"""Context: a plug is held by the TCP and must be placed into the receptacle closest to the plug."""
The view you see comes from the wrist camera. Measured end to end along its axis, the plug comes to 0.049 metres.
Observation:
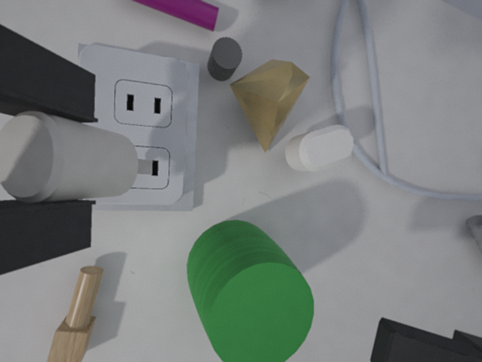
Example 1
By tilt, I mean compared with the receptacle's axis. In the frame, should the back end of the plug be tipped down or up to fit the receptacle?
down

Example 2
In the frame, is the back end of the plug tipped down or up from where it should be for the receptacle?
up

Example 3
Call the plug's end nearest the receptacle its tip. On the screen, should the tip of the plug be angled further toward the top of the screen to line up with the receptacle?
Yes

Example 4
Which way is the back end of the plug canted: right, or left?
It's canted left.
